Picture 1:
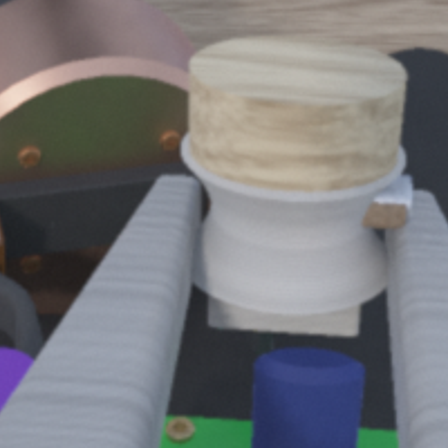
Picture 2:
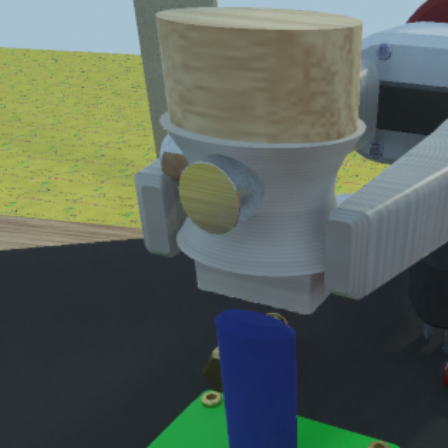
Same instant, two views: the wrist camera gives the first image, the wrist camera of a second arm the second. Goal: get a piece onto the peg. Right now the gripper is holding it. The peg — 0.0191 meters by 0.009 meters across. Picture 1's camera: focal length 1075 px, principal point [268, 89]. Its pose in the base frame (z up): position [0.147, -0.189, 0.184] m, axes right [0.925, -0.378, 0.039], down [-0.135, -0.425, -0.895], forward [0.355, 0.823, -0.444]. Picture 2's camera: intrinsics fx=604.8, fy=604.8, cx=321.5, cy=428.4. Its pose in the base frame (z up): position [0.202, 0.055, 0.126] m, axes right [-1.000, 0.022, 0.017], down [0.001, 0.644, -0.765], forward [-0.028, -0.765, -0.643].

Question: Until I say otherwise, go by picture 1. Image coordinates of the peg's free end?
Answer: [310, 357]

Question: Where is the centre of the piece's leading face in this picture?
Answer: [284, 305]

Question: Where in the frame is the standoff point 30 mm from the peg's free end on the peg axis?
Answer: [320, 210]

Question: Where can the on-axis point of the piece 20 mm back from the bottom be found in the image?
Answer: [290, 205]

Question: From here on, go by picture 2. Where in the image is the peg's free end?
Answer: [254, 318]

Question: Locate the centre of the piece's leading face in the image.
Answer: [269, 286]

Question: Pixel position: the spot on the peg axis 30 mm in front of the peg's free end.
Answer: [245, 172]

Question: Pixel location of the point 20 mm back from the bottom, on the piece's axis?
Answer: [264, 183]

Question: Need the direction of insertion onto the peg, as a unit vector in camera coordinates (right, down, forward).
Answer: [-0.02, 0.77, 0.64]

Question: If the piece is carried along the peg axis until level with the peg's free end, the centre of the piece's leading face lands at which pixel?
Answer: [270, 327]

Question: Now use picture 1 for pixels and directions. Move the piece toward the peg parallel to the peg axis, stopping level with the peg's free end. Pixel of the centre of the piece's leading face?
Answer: [282, 348]

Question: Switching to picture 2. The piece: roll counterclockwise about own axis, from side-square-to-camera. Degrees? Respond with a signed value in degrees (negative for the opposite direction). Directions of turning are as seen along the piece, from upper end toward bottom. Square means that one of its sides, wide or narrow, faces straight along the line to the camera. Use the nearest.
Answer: -29

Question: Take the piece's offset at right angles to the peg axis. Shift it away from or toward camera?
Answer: Away

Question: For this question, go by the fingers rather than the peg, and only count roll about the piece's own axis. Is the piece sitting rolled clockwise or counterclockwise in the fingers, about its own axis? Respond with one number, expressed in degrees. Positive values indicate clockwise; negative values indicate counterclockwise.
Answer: 0

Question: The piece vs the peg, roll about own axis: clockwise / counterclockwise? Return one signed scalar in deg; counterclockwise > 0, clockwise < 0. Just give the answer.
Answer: 0

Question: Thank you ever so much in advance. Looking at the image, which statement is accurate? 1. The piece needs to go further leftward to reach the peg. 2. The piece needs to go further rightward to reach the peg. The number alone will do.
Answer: 1

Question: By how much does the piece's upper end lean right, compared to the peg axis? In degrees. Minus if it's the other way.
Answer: 0
